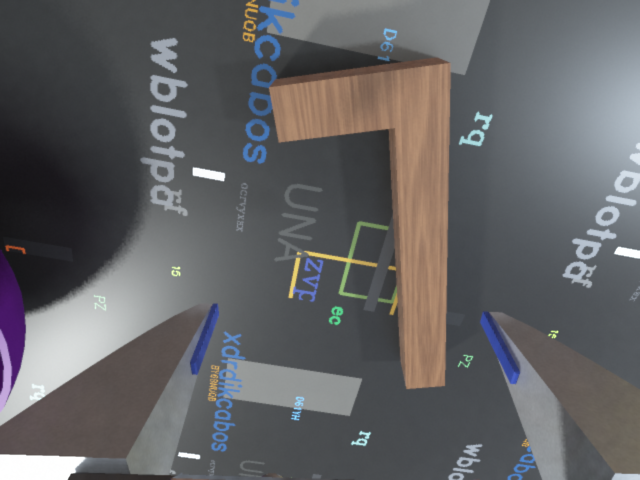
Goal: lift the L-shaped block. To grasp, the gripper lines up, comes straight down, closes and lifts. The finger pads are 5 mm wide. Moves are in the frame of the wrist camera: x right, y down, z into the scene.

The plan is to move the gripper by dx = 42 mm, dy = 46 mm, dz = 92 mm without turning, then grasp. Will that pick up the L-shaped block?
Yes

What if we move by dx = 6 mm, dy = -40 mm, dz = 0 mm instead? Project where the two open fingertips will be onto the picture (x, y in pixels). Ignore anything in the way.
(237, 184) and (500, 192)

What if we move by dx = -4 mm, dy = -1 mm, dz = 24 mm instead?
(223, 296) and (445, 302)

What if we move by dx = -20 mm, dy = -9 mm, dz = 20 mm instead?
(177, 276) and (405, 283)

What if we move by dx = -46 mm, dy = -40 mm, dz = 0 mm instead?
(78, 186) and (340, 194)

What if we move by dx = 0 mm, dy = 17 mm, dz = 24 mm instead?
(233, 342) and (457, 348)

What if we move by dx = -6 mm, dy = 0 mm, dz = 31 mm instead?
(223, 295) and (437, 302)
